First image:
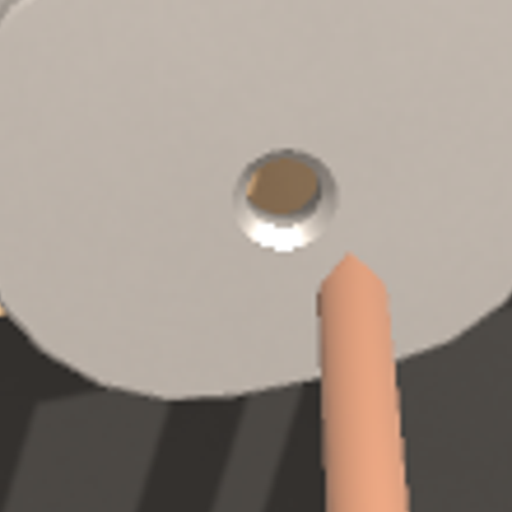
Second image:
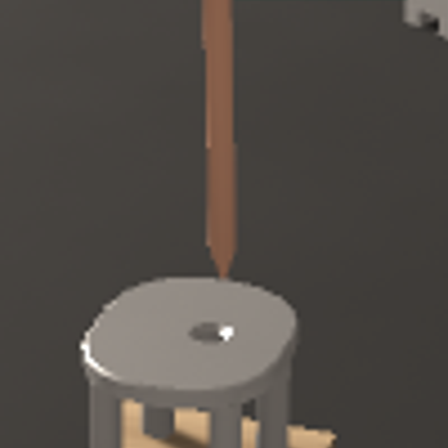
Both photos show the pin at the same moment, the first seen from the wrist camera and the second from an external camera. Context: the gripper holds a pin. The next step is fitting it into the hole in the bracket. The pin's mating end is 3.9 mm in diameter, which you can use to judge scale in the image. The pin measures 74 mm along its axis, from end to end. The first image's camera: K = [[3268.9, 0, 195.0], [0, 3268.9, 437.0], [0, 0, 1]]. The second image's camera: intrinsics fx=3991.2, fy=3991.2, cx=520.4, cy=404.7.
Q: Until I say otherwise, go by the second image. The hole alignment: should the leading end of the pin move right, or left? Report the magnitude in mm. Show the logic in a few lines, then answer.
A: Leading end at (223, 279), hole at (210, 332)
Gap along the axis ≈ 7.8 mm
Pushed straight in, it lands at (222, 325)
Its miss has a component of 12.4 px right
Scale that way ≈ 6.66 px/mm
Offset = 12.4 / 6.66 = 1.9 mm
=> Left, 1.9 mm

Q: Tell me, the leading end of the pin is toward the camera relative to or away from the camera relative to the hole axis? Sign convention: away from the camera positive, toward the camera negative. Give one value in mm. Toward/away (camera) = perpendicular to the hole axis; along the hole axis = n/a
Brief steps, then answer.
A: The second image: leading end at (223, 279), hole at (210, 332)
The first image: leading end at (349, 257), hole at (285, 199)
Let g be the gap along the axis, d the offset away from the second image's camera, and s the offset to the right in the second image
s ≈ 1.9 mm
In the second image it looks 8.0 mm out along the axis: 0.88 g + 0.48 d = 8.0
In the first image it looks 2.8 mm across the axis (right is positive): 0.96 d + 0.26 s = 2.8
Solving: g = 7.8 mm, d = 2.4 mm
=> 2.4

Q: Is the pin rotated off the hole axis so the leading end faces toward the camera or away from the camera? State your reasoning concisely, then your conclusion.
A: Leading end at (223, 279)
30 mm back along its center line: (219, 104)
If it were straight, that would be at (226, 97)
The difference has a component of 6.2 px toward the camera
At about 2.91 px/mm, that's 6.2 / 2.91 = 2.1 mm
Its back end leans asin(2.1 / 30) = 4° that way, so its leading end points away from the camera
=> Away
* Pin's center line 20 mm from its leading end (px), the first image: (360, 410)
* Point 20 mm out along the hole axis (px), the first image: (318, 338)
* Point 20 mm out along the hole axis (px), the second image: (211, 213)
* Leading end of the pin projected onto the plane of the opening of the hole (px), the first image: (335, 206)
